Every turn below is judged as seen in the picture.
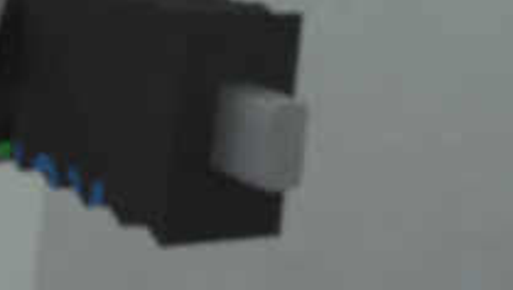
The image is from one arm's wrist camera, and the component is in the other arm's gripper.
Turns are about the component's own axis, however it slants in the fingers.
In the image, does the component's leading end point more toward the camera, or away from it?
toward
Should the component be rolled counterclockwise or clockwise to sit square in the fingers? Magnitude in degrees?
15 degrees clockwise
